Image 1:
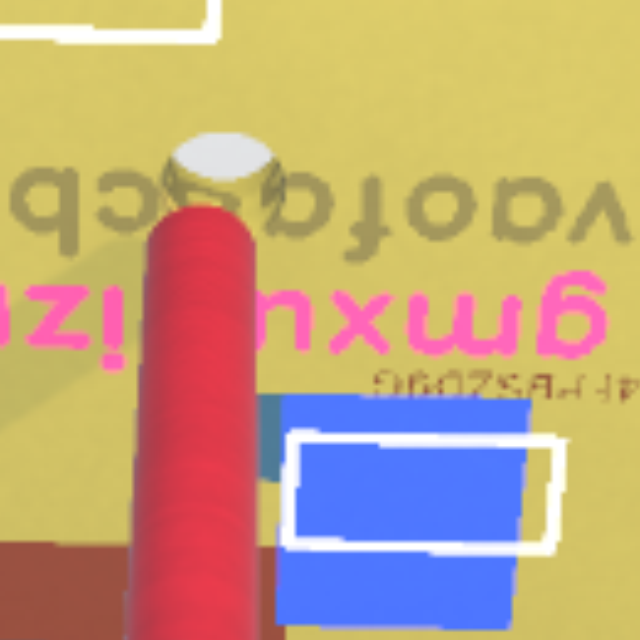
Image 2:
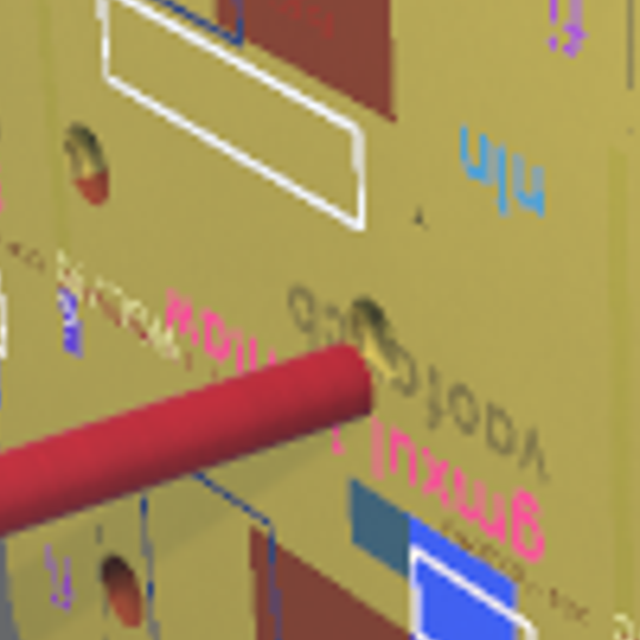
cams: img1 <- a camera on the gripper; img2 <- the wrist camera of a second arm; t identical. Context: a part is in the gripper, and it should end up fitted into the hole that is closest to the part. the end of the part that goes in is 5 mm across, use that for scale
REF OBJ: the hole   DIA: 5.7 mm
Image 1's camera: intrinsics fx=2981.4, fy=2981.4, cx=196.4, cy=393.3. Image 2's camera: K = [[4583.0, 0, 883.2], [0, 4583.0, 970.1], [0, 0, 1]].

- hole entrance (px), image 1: (222, 187)
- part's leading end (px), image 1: (200, 252)
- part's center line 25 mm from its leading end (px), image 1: (192, 590)
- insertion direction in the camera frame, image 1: [0.01, -0.55, 0.84]
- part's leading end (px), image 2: (352, 379)
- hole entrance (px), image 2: (373, 340)
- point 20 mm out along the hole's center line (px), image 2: (98, 429)
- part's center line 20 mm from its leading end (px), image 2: (78, 469)
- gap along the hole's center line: 1 mm
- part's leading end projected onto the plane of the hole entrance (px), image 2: (366, 375)
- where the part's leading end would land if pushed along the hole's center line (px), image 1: (201, 240)

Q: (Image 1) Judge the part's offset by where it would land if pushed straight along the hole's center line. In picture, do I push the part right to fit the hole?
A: Yes

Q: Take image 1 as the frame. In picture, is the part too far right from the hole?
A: No

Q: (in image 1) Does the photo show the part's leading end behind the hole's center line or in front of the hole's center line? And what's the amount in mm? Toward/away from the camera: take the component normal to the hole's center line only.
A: behind, 3 mm

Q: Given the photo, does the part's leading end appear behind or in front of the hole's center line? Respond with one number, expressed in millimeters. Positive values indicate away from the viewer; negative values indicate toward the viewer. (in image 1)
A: 3

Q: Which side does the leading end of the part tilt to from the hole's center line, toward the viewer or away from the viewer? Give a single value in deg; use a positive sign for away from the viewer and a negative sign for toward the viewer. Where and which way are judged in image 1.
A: 0

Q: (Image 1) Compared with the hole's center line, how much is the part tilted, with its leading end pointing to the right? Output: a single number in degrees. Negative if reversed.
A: 0

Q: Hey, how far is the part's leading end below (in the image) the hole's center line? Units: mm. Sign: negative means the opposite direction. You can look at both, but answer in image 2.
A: 2
